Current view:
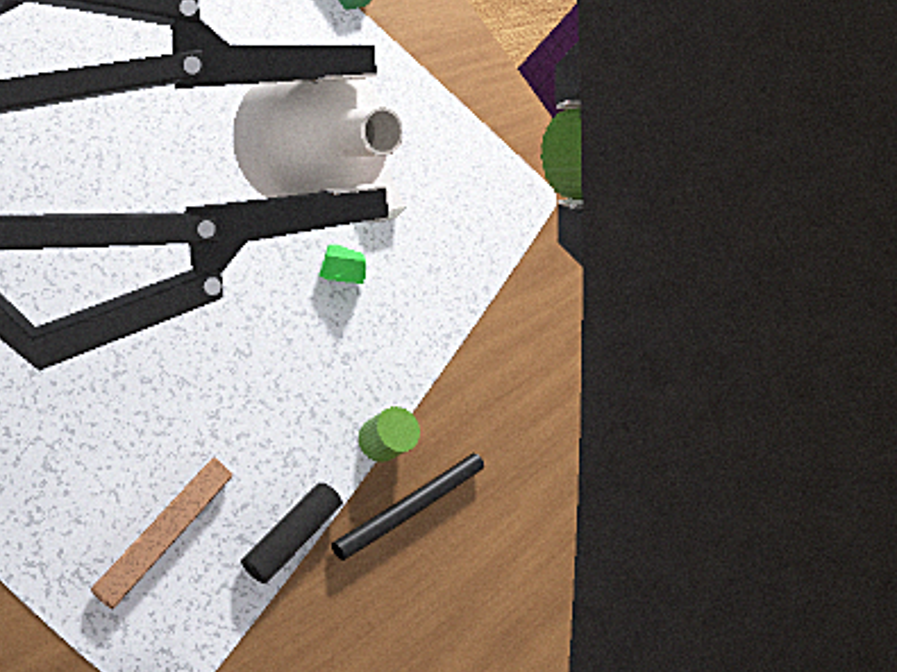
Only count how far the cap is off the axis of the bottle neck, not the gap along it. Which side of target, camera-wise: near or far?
Far.
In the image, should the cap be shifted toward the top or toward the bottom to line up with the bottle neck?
Toward the top
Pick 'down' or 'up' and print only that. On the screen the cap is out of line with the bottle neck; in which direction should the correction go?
up
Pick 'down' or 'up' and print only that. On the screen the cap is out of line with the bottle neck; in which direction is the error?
down
